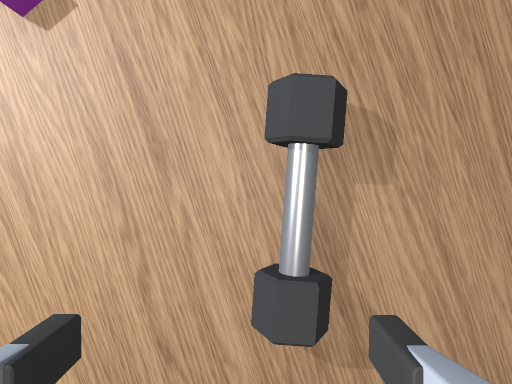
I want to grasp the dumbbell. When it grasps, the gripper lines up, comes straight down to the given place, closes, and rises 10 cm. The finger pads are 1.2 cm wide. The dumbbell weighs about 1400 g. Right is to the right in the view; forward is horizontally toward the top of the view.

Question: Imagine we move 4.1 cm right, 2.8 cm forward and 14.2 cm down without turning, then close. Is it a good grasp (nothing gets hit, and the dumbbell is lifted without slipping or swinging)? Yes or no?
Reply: No

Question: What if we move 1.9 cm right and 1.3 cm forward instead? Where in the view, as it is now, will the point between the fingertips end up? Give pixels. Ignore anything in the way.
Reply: [282, 298]

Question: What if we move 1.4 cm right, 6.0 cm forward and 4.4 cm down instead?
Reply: [265, 162]
